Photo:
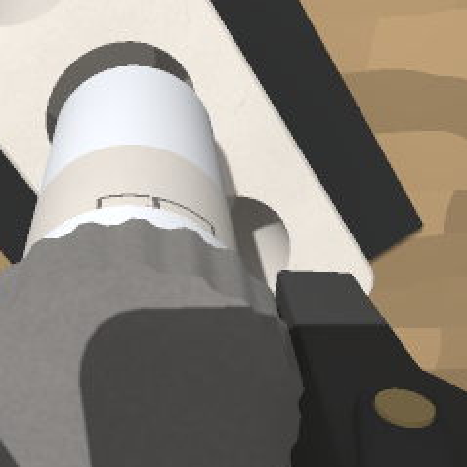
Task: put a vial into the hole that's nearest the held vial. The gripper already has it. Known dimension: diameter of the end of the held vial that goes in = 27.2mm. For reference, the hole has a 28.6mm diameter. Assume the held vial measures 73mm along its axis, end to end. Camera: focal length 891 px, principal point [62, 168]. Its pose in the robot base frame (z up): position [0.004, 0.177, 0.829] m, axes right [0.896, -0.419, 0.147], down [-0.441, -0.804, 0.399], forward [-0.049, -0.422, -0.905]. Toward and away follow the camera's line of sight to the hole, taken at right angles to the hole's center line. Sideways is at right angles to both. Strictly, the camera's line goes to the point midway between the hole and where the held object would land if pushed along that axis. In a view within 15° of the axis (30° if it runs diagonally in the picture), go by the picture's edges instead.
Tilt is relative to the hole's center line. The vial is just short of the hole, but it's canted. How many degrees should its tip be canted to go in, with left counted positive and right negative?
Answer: +11°
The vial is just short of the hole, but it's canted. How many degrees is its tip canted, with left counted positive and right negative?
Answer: -11°
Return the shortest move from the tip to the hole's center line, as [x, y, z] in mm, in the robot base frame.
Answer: [0.5, -0.2, 0.0]
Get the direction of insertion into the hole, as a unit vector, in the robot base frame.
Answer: [0.00, 0.00, -1.00]
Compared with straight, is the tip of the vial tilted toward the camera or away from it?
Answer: The tip is tilted 7° away from the camera.
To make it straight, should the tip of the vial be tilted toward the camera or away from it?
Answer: The tip should be tilted 7° toward the camera.
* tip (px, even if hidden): [133, 139]
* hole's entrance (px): [122, 116]
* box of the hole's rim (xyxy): [46, 41, 196, 186]
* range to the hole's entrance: 16.5 cm
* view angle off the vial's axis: 22°
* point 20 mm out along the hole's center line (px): [147, 158]
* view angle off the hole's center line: 24°
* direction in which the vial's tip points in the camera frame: [0.08, -0.40, 0.91]
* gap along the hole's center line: 11.4 mm
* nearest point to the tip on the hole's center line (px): [136, 139]
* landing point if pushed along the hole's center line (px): [119, 116]
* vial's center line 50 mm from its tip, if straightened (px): [222, 291]
